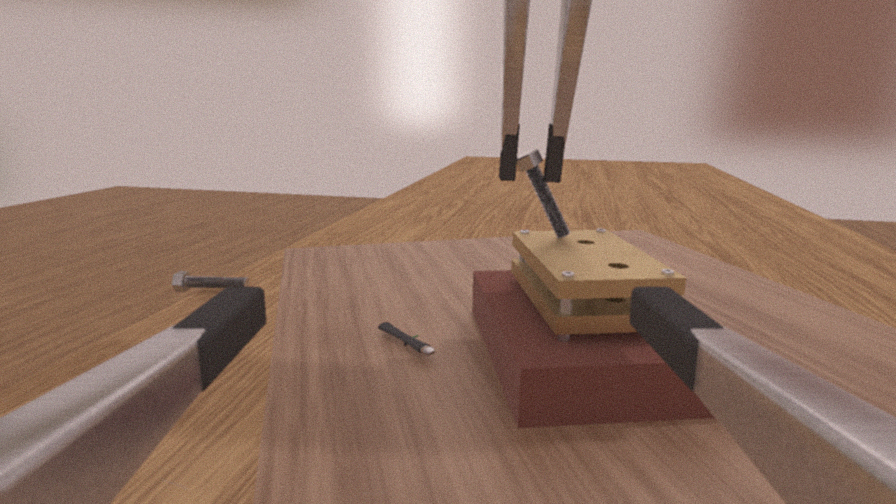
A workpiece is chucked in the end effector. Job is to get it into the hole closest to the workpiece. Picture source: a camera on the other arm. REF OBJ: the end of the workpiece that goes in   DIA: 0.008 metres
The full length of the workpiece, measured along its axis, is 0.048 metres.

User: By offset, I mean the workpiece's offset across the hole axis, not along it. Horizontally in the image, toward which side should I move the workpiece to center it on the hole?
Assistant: The right.

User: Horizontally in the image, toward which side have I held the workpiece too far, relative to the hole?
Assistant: The left.

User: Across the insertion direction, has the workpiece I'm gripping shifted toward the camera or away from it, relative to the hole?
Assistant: It has shifted away from the camera.

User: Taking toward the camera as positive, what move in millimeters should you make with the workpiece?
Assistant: 4.6 mm

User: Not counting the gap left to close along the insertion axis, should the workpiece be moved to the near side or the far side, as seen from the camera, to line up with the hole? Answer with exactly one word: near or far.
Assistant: near

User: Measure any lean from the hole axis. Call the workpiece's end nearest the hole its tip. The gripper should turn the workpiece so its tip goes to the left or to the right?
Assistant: So the tip goes to the left.

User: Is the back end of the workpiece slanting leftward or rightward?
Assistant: It slants leftward.
